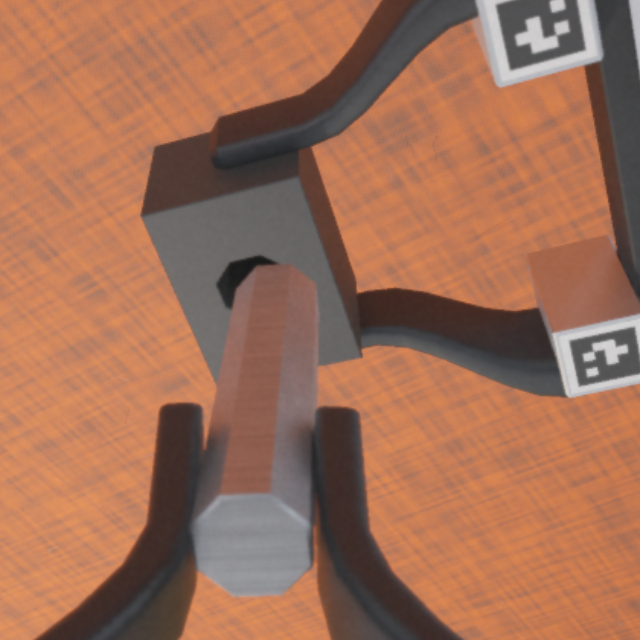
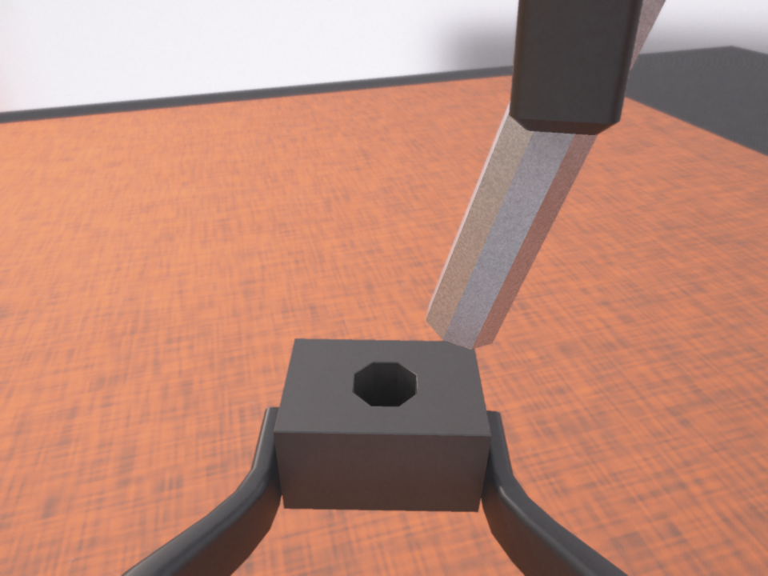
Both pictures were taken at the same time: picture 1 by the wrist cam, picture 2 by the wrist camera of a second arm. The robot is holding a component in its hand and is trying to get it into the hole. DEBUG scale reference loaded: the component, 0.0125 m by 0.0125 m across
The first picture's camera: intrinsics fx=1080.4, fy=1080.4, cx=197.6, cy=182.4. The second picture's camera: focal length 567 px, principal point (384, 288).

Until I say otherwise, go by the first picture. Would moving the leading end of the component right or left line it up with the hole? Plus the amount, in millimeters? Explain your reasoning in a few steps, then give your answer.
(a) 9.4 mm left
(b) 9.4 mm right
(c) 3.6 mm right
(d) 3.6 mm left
Leading end at (277, 300), hole at (256, 287)
Gap along the axis ≈ 22.3 mm
Pushed straight in, it lands at (278, 220)
Its miss has a component of 20.3 px right
Scale that way ≈ 5.62 px/mm
Offset = 20.3 / 5.62 = 3.6 mm
So: d
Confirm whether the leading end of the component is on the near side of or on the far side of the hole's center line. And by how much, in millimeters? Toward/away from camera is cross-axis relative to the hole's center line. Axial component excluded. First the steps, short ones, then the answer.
The first picture: leading end at (277, 300), hole at (256, 287)
The second picture: leading end at (459, 324), hole at (385, 382)
Let g be the gap along the axis, d the offset away from the first picture's camera, and s the offset to the right in the first picture
s ≈ 3.6 mm
In the first picture it looks 1.8 mm out along the axis: 0.62 g + 0.79 d - 0.01 s = 1.8
In the second picture it looks 13.2 mm across the axis (right is positive): -0.95 d - 0.32 s = 13.2
Solving: g = 22.2 mm, d = -15.1 mm
So: 15.1 mm to the near side
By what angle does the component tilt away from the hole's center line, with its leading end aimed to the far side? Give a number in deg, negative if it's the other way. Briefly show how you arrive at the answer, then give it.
If it were straight, the component would be seen about 39° from end-on
It's seen about 25° from end-on
Its rear end leans 39 - 25 = 14° to the near side, so its leading end points to the far side
So: 14
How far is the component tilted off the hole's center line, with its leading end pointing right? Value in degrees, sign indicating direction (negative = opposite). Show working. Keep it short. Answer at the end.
Leading end at (277, 300)
50 mm back along its center line: (258, 483)
If it were straight, that would be at (273, 566)
The difference has a component of 18.1 px left
At about 8.65 px/mm, that's 18.1 / 8.65 = 2.1 mm
Its rear end leans asin(2.1 / 50) = 2° that way, so its leading end points right
So: 2
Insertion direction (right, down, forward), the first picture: [0.07, -0.54, 0.84]
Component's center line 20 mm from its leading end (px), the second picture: (500, 232)
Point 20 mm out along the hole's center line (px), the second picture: (386, 307)
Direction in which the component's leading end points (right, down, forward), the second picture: [-0.26, 0.78, 0.57]
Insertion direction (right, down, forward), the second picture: [-0.01, 0.83, 0.55]
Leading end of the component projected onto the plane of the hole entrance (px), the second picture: (449, 412)
